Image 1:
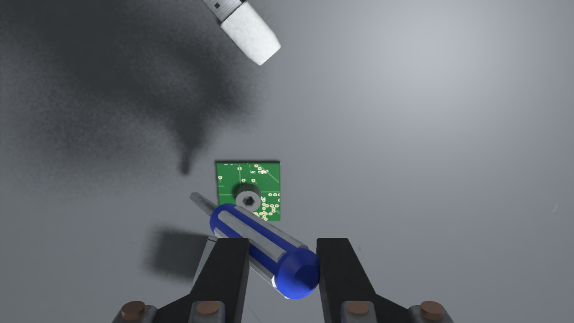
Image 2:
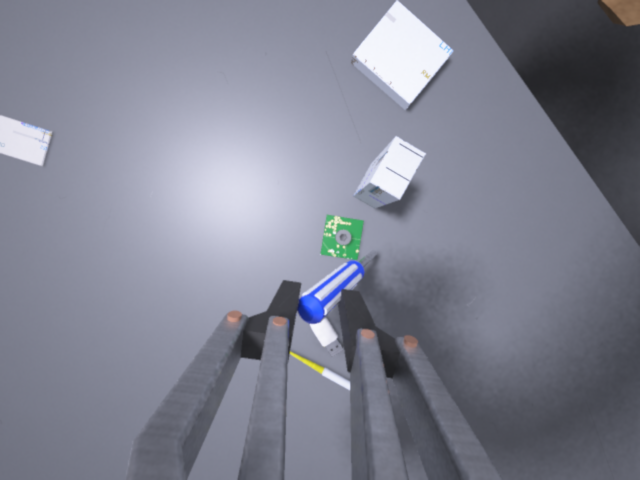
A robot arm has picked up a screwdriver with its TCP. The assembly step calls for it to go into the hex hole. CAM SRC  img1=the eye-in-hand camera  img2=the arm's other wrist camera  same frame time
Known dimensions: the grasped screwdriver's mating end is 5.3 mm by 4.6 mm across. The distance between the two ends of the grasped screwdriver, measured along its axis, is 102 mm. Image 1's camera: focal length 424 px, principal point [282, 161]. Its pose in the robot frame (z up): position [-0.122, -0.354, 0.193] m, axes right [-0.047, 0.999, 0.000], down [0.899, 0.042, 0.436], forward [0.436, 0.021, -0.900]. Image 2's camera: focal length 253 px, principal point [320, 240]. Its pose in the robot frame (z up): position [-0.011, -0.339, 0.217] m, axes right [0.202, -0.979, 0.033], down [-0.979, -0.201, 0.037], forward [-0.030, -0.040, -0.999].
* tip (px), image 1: [194, 196]
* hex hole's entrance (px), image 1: [248, 201]
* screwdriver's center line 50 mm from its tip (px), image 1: [233, 225]
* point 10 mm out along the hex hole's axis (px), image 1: [246, 212]
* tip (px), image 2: [373, 253]
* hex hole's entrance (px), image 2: [343, 237]
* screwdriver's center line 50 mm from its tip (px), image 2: [350, 274]
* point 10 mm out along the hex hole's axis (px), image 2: [345, 237]
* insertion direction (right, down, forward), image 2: [-0.03, -0.04, 1.00]
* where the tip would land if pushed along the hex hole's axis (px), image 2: [371, 252]
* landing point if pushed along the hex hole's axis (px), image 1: [198, 187]
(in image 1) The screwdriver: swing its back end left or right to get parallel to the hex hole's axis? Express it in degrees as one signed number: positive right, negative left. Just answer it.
-22
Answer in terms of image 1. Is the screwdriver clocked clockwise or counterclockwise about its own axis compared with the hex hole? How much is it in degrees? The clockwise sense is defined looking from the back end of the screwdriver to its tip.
0 degrees
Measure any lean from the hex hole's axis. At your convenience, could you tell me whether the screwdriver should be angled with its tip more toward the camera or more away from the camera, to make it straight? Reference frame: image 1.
Toward
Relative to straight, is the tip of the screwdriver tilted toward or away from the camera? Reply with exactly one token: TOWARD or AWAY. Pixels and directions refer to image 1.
AWAY
